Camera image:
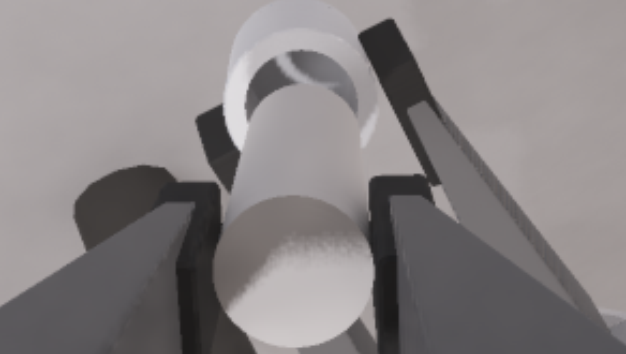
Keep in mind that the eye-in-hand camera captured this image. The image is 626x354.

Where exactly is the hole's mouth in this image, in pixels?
[301, 105]
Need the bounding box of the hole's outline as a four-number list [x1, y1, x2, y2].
[245, 50, 357, 160]
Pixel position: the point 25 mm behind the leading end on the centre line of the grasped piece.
[300, 181]
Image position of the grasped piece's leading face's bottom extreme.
[303, 194]
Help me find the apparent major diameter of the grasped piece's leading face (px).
114 px
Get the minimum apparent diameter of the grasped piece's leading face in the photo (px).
110 px
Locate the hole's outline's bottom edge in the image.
[301, 160]
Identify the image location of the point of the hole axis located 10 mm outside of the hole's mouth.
[302, 120]
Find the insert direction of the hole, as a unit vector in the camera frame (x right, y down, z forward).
[-0.02, -0.32, 0.95]
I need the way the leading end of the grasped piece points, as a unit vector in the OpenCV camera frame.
[0.01, -0.30, 0.95]
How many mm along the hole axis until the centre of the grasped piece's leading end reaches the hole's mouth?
Hard to tell from nearly end-on: roughly 0 to 19 mm. A look from the side would help.
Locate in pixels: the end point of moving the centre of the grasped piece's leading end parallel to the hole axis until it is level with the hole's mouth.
[302, 120]
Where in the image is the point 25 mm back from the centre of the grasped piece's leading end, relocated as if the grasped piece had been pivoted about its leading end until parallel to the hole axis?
[307, 184]
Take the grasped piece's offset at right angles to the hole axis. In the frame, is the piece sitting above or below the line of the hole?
Below
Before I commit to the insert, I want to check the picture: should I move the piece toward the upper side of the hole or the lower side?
Move it toward the upper side in the picture.
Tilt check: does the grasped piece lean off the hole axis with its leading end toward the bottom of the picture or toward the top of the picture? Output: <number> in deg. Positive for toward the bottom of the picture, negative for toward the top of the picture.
1.2
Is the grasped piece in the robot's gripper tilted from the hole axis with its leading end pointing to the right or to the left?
Right
